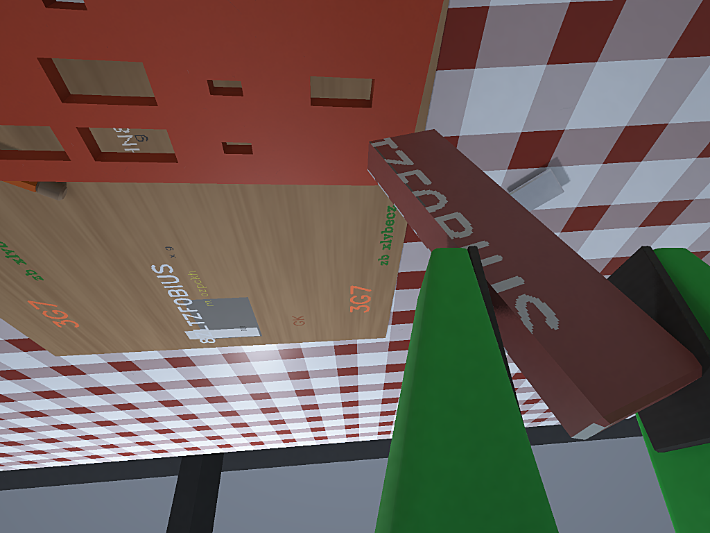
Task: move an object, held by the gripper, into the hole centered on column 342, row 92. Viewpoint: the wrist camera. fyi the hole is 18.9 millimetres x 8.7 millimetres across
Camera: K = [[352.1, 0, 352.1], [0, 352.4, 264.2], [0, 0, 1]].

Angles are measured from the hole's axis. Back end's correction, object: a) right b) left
b

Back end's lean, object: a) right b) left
a

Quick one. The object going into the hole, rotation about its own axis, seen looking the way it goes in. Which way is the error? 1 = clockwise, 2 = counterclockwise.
2

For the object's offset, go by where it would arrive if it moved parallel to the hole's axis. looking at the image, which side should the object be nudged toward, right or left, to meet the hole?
left

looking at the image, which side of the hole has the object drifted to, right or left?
right

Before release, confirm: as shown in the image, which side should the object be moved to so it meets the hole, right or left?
Left

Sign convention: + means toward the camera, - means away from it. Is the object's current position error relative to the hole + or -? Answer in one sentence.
The error is -.

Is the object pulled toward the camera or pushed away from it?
pushed

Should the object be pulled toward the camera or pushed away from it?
pulled
